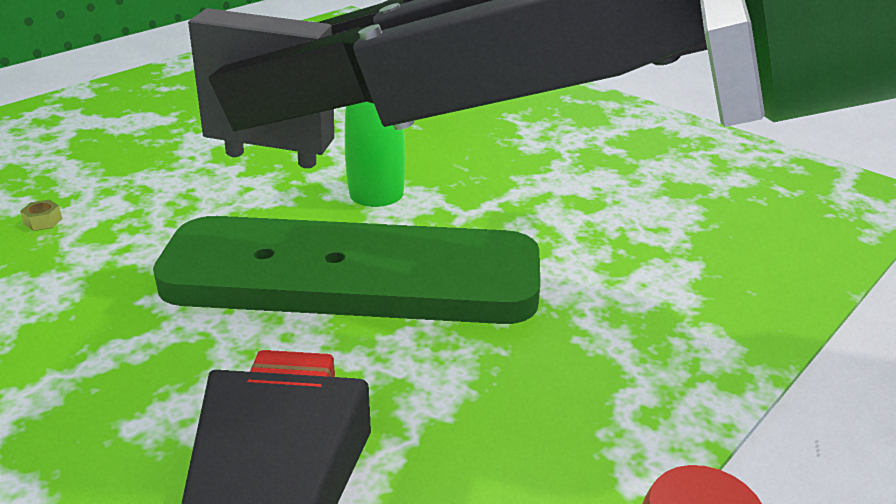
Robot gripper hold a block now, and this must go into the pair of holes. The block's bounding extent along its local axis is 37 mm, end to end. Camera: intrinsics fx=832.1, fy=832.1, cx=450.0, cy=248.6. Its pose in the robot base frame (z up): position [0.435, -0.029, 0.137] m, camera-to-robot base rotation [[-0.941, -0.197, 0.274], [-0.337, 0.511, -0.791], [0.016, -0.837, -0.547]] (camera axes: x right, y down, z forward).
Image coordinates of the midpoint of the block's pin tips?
[271, 159]

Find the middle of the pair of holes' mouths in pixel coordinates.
[299, 255]

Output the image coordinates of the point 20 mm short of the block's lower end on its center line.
[265, 88]

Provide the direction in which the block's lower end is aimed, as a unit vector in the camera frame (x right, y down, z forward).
[-0.05, 0.82, 0.57]

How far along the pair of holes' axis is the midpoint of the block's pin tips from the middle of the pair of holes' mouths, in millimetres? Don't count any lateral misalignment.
29 mm

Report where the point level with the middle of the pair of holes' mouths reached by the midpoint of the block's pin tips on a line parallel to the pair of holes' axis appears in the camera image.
[281, 253]

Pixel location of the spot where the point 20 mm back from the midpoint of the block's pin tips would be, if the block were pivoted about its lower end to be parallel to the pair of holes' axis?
[262, 87]

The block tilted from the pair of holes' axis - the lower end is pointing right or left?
left

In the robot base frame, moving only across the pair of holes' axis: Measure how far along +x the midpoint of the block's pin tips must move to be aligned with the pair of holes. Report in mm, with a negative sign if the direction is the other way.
-5

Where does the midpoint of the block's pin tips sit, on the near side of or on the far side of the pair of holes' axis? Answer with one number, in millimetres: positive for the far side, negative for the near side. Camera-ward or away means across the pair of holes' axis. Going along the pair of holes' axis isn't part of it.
2

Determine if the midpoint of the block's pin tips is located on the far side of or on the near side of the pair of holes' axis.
far side

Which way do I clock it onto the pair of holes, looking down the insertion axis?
Counterclockwise

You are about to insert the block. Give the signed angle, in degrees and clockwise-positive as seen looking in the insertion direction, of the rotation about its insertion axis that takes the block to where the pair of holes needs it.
-8°

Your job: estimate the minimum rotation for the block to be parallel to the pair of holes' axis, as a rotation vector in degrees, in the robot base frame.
[1, 2, 0]

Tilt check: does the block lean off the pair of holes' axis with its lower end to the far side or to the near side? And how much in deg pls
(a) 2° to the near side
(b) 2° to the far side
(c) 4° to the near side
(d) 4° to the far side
b

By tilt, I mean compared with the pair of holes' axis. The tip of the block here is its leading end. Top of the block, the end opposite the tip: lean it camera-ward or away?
Away

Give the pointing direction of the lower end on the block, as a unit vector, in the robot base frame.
[0.04, -0.01, -1.00]

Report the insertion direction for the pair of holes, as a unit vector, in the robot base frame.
[0.00, 0.00, -1.00]
